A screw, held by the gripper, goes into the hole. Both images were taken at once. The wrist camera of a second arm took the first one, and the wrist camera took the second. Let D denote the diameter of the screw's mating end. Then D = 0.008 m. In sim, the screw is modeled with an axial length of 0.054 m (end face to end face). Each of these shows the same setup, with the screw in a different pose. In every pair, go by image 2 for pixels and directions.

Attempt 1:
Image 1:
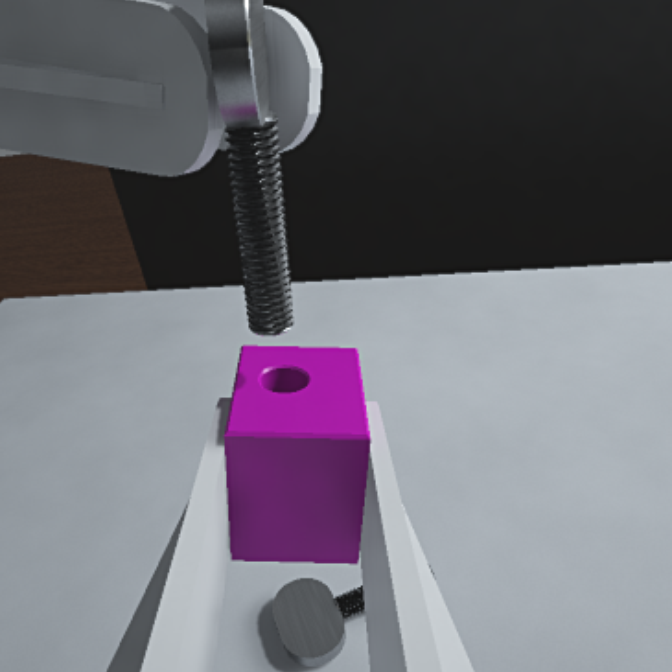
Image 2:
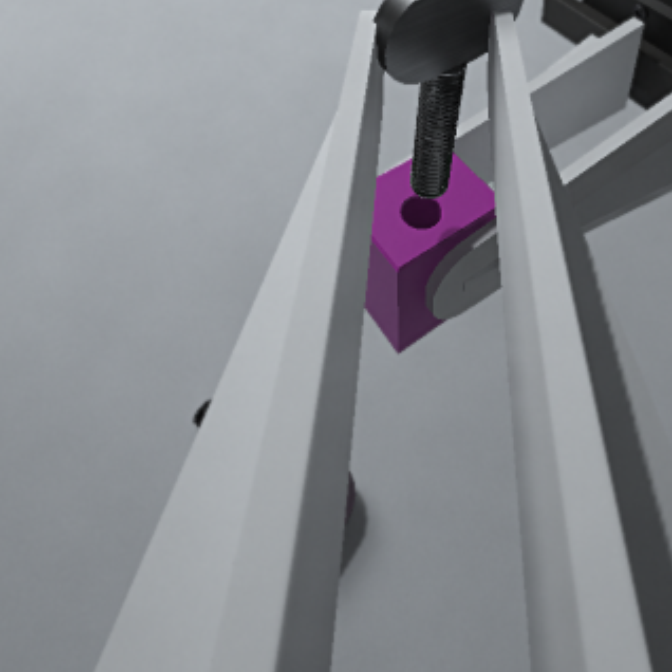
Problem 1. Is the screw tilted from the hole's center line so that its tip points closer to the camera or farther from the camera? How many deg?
3° farther
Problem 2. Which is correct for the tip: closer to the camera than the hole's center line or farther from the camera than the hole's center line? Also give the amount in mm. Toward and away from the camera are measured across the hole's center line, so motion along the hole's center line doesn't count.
2 mm closer

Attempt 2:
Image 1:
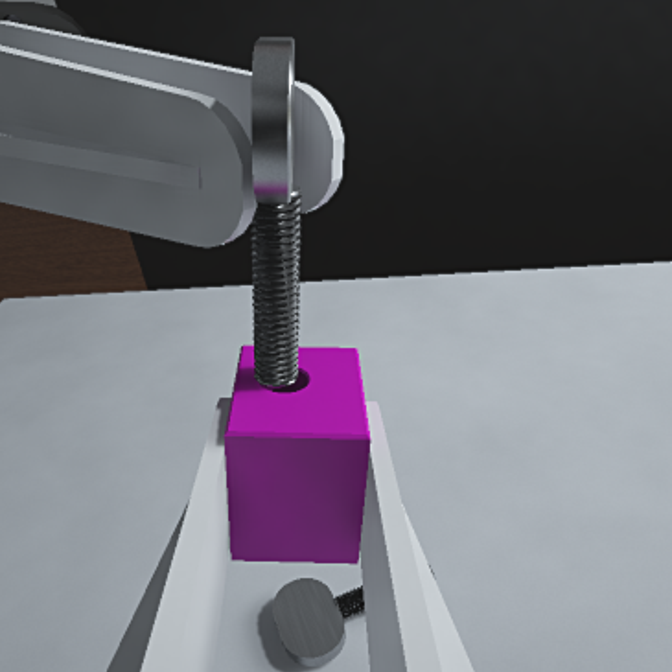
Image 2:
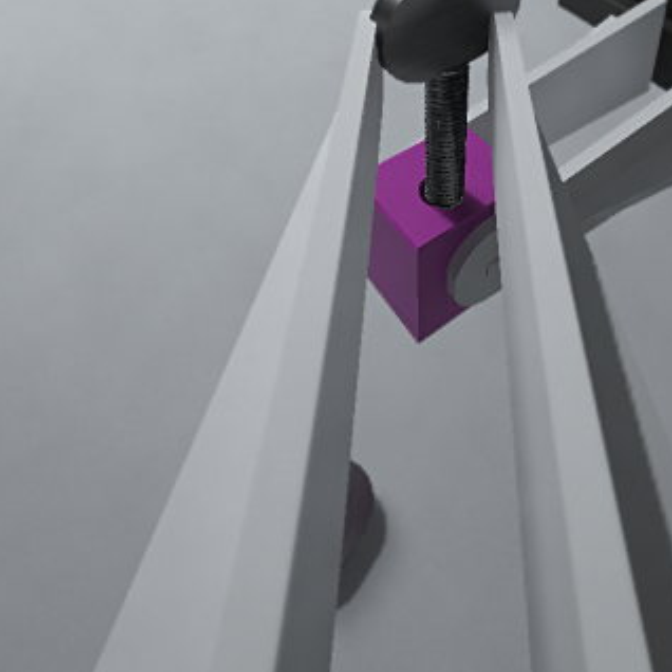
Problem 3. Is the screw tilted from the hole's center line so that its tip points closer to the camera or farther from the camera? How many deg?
0°
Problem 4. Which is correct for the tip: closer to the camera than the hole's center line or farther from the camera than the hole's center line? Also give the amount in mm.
1 mm closer

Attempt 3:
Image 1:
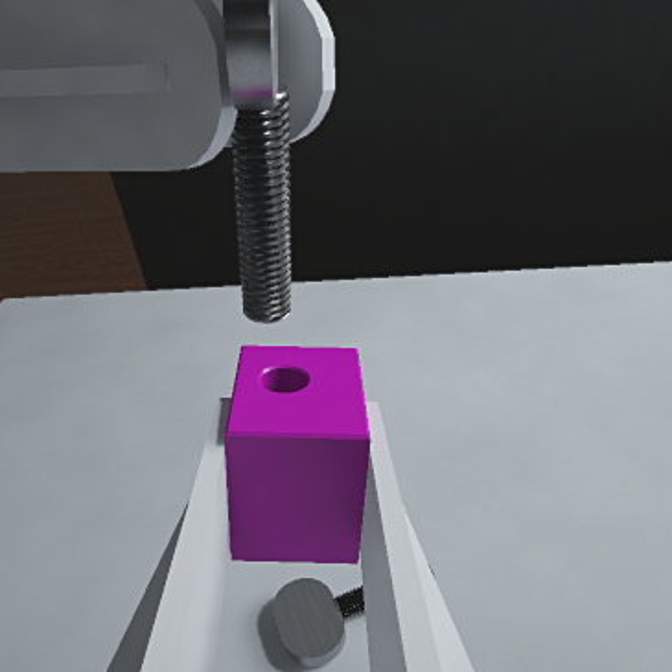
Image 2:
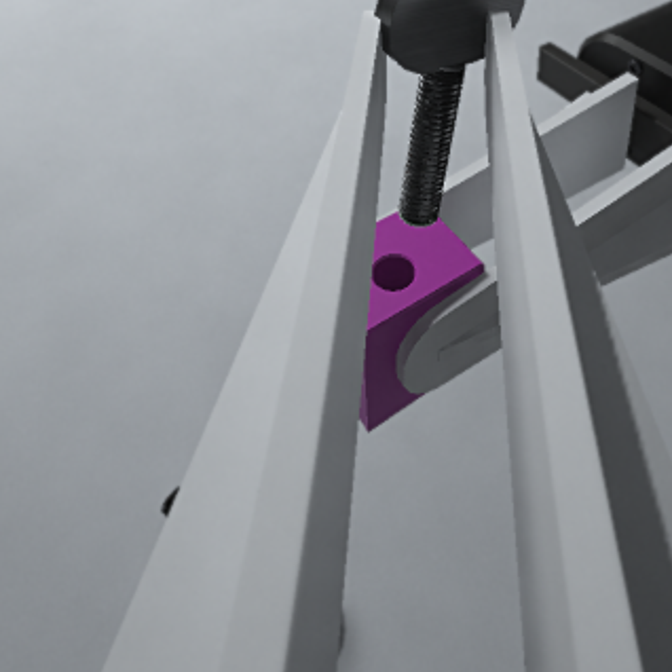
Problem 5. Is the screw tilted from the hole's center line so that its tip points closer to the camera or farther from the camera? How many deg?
4° closer

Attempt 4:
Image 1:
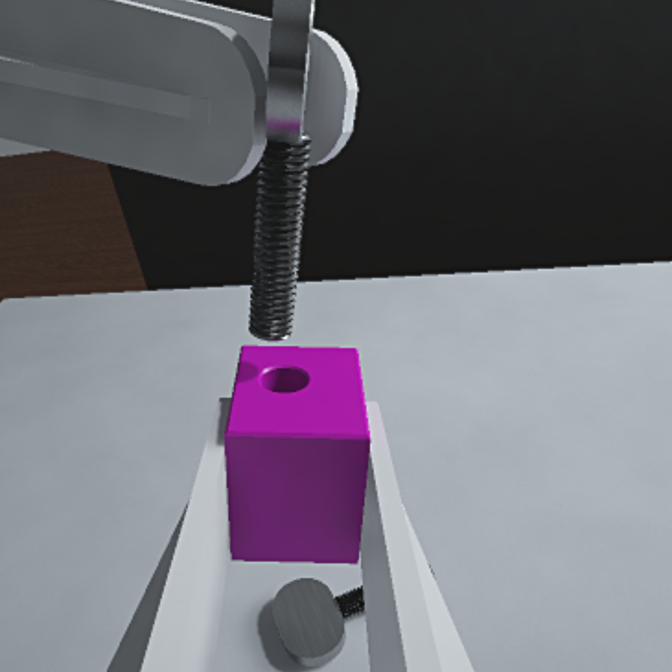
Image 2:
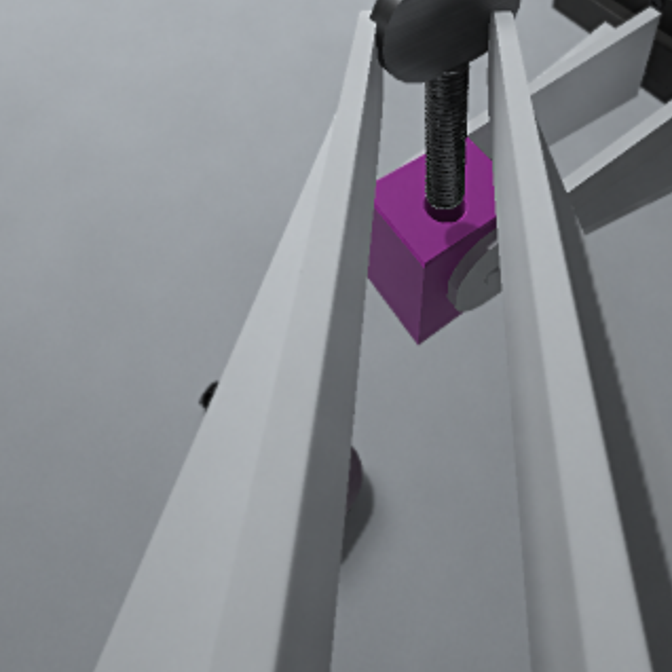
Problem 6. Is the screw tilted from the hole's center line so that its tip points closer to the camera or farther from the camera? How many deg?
3° closer
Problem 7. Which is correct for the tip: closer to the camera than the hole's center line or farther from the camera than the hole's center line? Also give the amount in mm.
4 mm closer

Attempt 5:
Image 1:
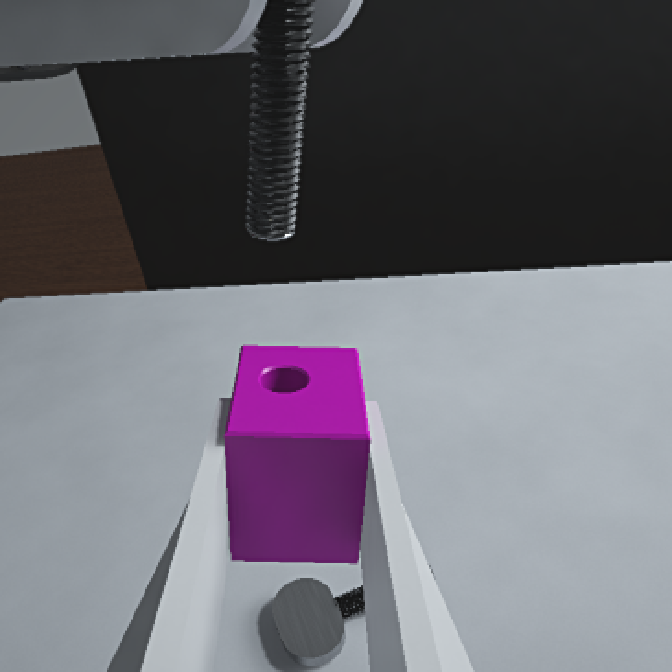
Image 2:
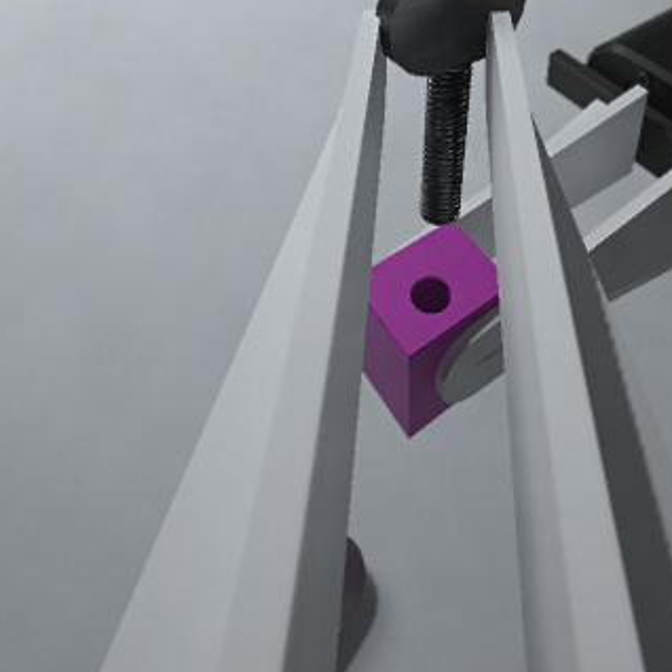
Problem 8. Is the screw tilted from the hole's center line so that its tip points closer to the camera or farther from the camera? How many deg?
7° closer
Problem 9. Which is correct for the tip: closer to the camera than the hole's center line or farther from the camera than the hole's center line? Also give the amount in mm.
2 mm closer

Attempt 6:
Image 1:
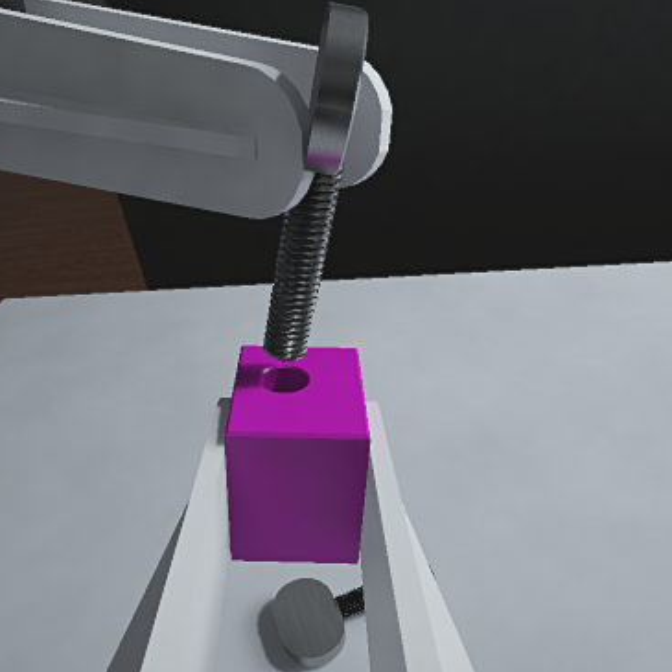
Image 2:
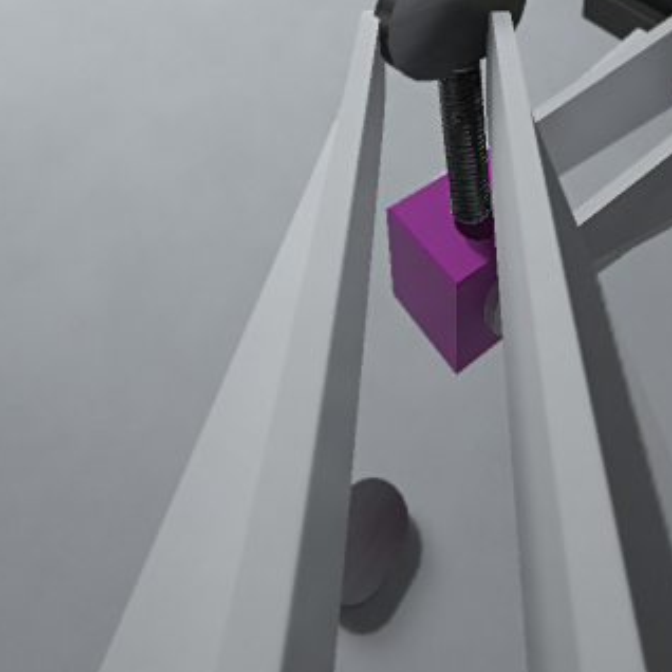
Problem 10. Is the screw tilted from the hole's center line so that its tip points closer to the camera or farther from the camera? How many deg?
7° closer
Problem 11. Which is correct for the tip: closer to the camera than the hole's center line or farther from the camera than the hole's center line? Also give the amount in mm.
1 mm closer
